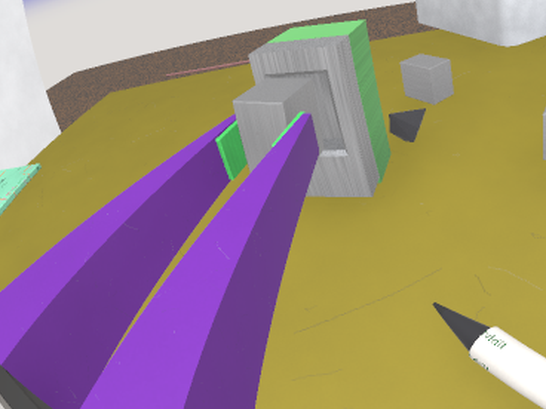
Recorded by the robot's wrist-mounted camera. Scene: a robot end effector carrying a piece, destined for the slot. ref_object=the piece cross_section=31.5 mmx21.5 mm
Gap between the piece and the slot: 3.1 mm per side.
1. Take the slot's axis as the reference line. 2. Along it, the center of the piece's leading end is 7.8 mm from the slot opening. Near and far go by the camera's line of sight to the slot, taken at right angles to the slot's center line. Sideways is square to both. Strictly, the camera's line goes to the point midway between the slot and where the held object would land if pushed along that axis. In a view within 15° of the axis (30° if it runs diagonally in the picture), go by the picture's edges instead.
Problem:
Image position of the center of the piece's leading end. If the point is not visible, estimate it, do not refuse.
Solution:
(296, 113)
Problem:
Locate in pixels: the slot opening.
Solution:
(305, 116)
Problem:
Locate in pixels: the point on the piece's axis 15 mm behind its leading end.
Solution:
(280, 128)
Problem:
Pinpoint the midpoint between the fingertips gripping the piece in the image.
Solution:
(280, 129)
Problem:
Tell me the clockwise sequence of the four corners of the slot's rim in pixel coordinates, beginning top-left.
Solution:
(268, 78), (323, 74), (343, 152), (290, 152)
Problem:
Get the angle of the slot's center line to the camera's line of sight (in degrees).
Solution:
37
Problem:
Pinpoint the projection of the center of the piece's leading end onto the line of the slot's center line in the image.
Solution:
(298, 124)
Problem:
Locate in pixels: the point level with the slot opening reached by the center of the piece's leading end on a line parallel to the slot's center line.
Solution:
(303, 105)
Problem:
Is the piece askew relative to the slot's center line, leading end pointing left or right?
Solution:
right
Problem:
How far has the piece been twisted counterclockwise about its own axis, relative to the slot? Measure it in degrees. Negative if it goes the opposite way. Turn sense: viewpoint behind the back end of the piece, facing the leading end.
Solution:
-4
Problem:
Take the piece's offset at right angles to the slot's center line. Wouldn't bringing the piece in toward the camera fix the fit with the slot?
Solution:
No
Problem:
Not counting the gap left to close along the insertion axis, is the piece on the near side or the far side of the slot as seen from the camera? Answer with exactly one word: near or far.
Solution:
near
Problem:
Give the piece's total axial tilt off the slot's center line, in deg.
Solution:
4
